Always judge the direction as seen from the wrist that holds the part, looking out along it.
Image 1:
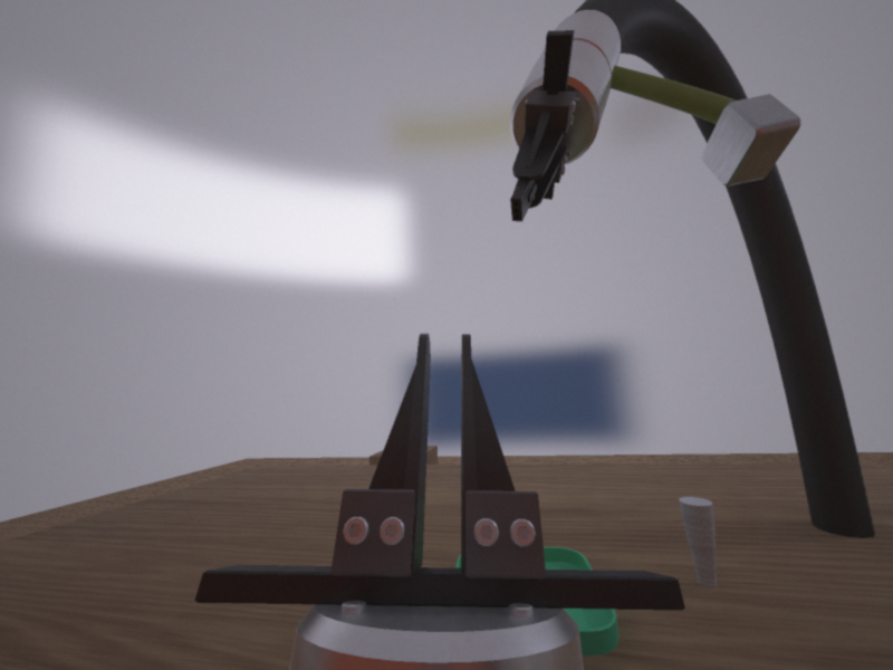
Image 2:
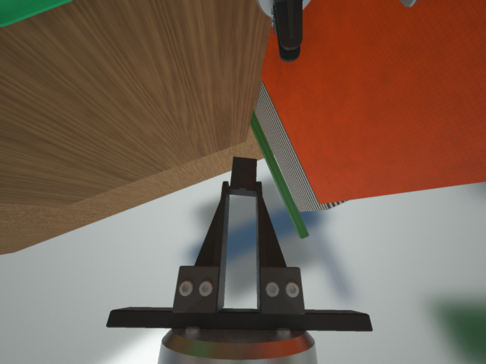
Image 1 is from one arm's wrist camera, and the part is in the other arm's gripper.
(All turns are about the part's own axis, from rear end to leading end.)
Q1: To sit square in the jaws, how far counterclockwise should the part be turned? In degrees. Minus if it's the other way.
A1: 6

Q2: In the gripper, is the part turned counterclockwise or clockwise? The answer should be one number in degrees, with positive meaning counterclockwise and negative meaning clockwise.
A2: -6
